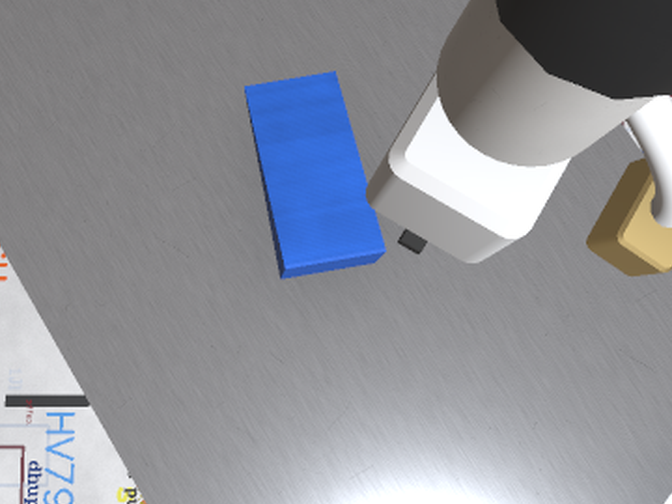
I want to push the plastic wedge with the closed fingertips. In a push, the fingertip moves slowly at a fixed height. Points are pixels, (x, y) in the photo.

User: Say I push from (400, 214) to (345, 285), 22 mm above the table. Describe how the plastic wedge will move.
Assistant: It slides, and turns clockwise by about 25° (seen from above).
